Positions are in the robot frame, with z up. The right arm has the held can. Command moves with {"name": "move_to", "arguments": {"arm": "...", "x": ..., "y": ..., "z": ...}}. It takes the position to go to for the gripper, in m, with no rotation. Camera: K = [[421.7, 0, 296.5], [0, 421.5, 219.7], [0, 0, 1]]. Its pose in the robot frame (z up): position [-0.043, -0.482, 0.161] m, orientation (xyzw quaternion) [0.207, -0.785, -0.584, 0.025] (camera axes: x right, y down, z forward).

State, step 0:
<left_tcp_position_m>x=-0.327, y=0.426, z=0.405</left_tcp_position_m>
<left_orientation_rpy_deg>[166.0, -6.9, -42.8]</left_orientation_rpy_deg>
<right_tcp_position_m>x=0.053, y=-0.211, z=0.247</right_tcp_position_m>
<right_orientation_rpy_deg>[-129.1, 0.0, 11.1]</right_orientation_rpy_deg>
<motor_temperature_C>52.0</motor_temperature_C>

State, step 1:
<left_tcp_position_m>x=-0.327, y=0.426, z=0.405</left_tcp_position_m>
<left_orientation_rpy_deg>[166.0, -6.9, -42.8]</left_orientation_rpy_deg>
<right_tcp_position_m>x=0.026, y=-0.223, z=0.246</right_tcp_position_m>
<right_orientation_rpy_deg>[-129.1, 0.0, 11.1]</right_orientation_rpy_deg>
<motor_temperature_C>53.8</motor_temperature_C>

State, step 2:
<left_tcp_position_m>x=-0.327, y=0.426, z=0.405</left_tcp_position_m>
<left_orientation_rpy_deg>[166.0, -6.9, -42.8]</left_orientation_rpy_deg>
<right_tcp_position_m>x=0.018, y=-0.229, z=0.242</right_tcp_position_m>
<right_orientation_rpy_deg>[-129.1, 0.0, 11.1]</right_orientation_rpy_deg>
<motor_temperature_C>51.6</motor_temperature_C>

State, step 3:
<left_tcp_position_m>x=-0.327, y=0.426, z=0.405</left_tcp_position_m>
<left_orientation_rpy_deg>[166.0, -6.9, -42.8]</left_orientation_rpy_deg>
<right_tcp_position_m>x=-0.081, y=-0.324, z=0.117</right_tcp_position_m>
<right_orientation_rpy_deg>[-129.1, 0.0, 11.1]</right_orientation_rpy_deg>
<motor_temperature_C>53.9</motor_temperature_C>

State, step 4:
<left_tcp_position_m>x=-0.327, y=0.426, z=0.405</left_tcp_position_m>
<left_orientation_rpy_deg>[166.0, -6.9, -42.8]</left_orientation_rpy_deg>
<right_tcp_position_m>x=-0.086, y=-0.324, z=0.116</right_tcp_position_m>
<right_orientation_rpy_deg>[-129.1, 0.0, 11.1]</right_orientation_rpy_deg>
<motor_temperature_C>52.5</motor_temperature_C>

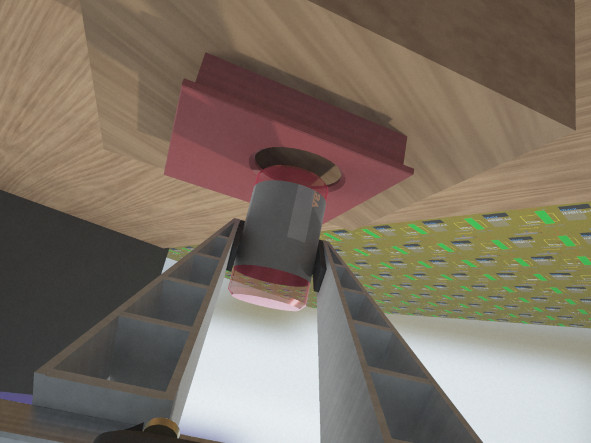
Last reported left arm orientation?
[166.0, -6.9, -42.8]

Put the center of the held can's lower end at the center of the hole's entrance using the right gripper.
{"name": "move_to", "arguments": {"arm": "right", "x": -0.086, "y": -0.325, "z": 0.113}}
